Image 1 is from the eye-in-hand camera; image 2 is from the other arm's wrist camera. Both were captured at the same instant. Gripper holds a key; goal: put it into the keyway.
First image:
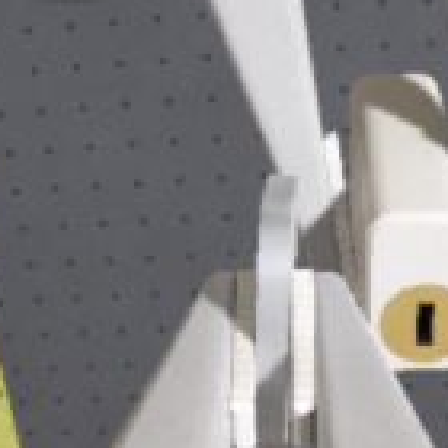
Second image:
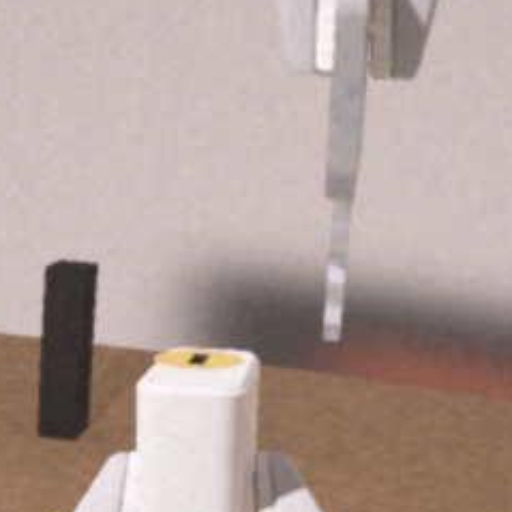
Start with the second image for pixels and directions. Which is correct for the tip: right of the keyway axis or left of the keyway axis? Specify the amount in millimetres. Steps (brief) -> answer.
Tip at (331, 336), keyway at (198, 359)
Gap along the axis ≈ 7.3 mm
Pushed straight in, it lands at (327, 395)
Its miss has a component of 129.9 px right
Scale that way ≈ 7.71 px/mm
Offset = 129.9 / 7.71 = 16.8 mm
So: Right, 16.8 mm

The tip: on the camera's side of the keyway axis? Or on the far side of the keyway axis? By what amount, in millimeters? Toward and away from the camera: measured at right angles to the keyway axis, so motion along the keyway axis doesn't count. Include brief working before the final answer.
The second image: tip at (331, 336), keyway at (198, 359)
The first image: tip at (286, 250), keyway at (425, 323)
Let g be the gap along the axis, d the offset away from the second image's camera, and s the offset to the right in the second image
s ≈ 16.8 mm
In the second image it looks 3.2 mm out along the axis: 0.98 g + 0.22 d - 0.01 s = 3.2
In the first image it looks -11.5 mm out along the axis: 0.53 g + 0.84 d - 0.08 s = -11.5
Solving: g = 7.2 mm, d = -16.6 mm
So: Camera's side, 16.6 mm

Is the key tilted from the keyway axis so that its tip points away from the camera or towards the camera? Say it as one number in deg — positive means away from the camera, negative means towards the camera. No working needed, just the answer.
17
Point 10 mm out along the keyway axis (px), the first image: (431, 365)
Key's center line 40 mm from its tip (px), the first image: (273, 336)
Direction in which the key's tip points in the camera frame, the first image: [0.01, -0.23, 0.97]
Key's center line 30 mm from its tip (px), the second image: (350, 90)
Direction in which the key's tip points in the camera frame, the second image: [-0.01, 0.79, 0.62]
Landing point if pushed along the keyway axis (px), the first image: (286, 222)

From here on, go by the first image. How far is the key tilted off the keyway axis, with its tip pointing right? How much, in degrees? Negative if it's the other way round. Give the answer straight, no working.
0

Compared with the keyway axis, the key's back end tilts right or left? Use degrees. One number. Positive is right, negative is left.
0
